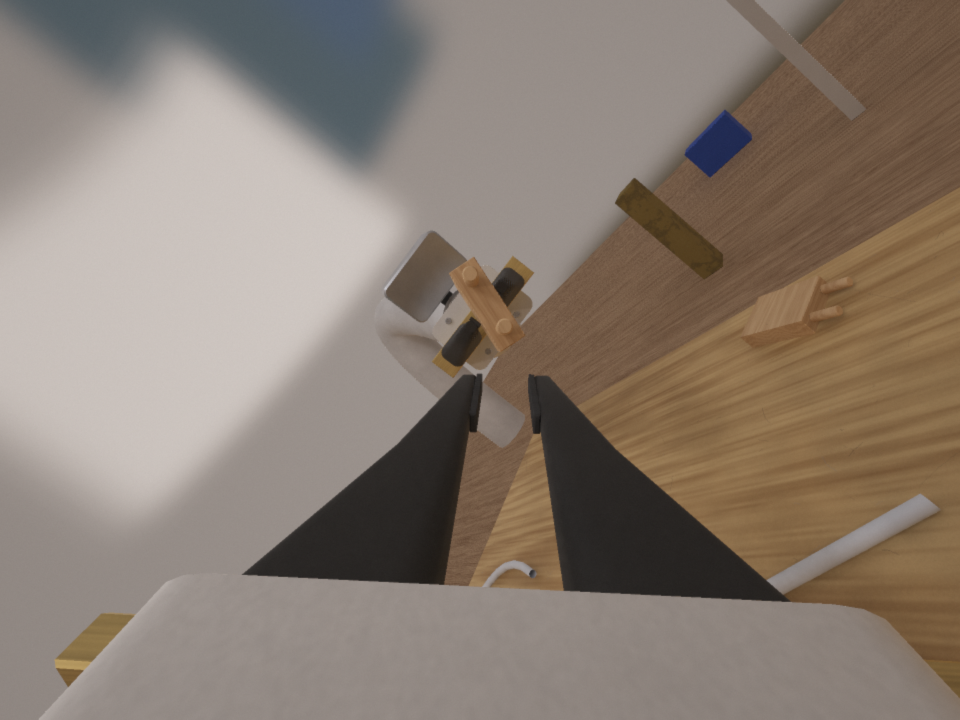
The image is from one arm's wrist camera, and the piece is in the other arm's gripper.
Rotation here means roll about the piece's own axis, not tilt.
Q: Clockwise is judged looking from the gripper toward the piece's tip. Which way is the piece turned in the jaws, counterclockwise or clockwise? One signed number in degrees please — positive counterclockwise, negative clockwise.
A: 19
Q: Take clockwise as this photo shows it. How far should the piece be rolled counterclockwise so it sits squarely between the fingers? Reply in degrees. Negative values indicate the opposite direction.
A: 19
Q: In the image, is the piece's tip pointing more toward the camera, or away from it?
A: Toward
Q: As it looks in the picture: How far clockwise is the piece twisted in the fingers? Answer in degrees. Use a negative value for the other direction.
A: 19
